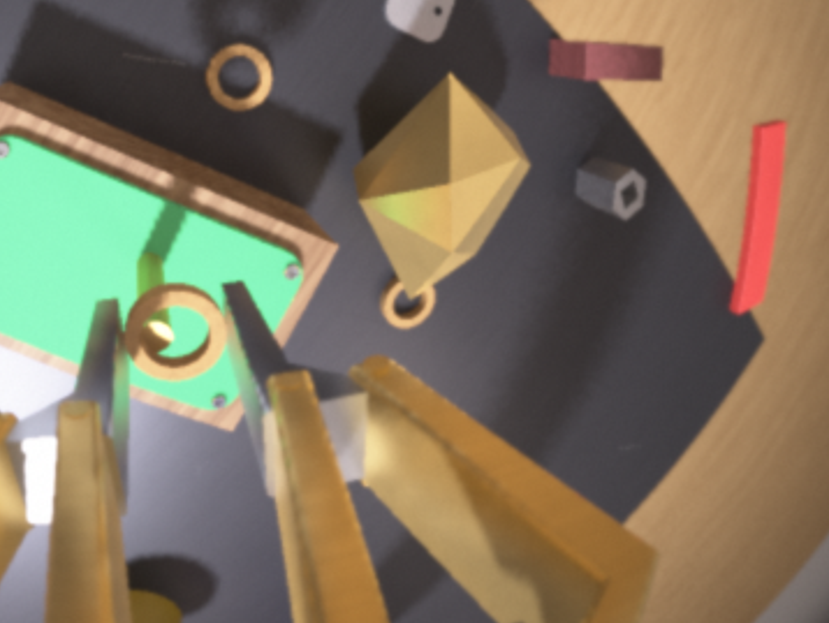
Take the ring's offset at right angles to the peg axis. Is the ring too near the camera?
Yes

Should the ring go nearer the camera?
No

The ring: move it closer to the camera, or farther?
Farther

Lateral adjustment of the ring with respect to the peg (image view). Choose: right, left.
Left

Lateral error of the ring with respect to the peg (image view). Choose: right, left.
Right
